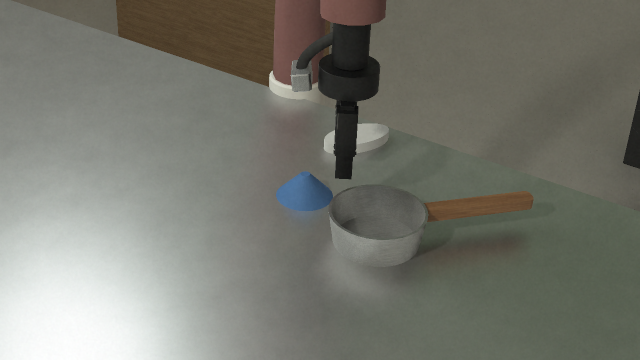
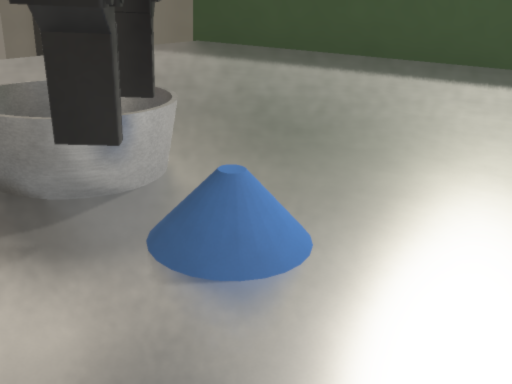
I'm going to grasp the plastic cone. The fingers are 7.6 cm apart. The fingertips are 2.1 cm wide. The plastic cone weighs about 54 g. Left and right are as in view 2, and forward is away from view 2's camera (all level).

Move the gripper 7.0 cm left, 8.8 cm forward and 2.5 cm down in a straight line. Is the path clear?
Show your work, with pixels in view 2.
Path of the gripper's tip: [114, 114] to [37, 118]
Height above the table: 5.6 cm to 3.2 cm
After 9.4 cm, a finger hits the pan at [41, 118].
Answer: No.
